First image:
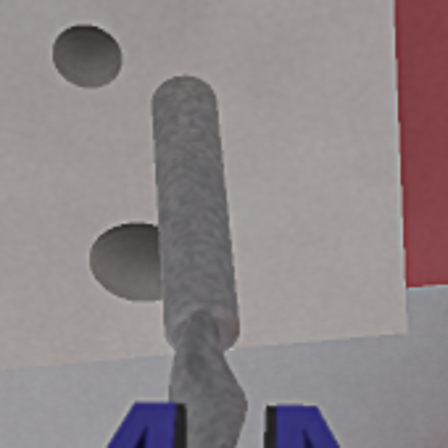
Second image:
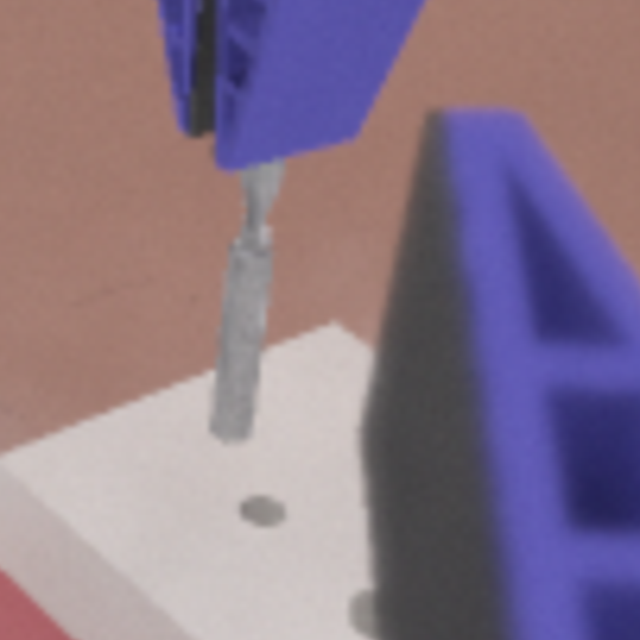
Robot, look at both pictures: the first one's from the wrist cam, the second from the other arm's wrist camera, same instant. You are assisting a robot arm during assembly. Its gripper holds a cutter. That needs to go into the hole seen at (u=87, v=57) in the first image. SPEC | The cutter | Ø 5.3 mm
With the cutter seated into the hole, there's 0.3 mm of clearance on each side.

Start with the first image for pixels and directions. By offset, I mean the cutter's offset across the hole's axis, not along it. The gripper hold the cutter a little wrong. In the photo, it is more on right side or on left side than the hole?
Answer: Right side
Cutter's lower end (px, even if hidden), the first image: (184, 100)
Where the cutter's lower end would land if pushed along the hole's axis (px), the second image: (224, 472)
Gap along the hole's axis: 6.2 mm
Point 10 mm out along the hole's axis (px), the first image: (77, 130)
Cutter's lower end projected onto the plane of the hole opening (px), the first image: (186, 55)
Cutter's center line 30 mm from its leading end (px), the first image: (205, 375)
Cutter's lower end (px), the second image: (230, 433)
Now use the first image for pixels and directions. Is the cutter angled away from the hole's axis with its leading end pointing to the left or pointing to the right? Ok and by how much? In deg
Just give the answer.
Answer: Left, 5°
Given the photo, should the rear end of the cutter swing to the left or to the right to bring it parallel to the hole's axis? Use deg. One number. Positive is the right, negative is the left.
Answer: -5
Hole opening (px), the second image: (262, 511)
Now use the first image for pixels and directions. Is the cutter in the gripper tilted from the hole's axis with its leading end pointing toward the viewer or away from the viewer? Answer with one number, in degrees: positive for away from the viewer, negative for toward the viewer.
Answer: -1
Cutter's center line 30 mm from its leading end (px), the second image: (255, 215)
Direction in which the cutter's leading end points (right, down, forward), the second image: [-0.05, 0.84, 0.54]
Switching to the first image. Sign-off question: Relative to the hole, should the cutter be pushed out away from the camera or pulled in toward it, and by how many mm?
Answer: Out away from the camera, 1.4 mm
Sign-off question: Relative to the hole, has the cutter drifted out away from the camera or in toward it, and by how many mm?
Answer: In toward the camera, 1.4 mm
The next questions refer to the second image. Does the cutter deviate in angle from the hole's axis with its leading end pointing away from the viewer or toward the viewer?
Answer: Toward
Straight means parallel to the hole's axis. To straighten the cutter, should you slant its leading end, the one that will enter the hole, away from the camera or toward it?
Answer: away
